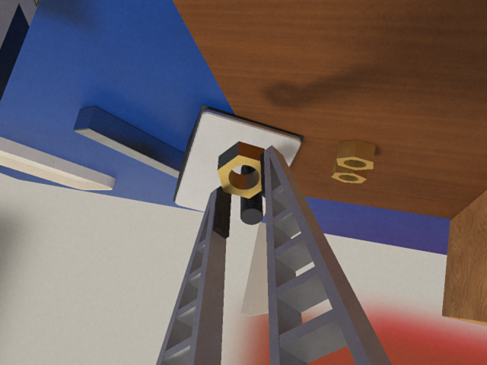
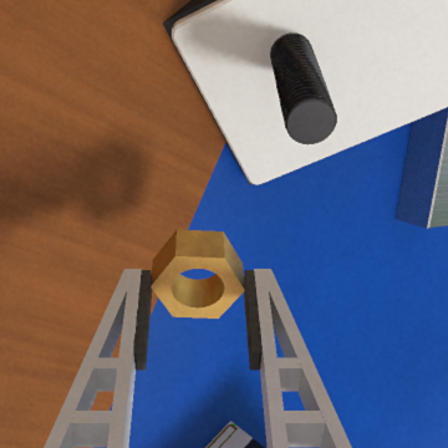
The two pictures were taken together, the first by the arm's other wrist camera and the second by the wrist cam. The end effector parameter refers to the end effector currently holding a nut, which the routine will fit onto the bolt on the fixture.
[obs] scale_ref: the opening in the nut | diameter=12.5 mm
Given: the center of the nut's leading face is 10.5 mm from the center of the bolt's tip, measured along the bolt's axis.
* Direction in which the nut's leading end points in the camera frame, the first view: [0.00, -0.62, 0.78]
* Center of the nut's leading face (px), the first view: [244, 162]
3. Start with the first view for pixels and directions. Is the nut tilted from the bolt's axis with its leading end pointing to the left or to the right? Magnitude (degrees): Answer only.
0°
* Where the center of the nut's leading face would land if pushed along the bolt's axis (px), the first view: [244, 149]
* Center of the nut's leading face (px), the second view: [197, 260]
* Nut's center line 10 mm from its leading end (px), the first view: [244, 177]
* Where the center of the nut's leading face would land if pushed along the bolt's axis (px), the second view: [197, 234]
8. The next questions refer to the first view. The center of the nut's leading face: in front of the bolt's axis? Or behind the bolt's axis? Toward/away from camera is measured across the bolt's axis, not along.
In front
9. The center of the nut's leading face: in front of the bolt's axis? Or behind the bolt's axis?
In front
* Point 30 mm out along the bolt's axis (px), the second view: [332, 198]
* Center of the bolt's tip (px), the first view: [251, 217]
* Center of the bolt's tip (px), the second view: [311, 123]
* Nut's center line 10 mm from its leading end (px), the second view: [197, 288]
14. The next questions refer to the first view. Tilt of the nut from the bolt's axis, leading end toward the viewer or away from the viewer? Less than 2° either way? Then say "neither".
neither
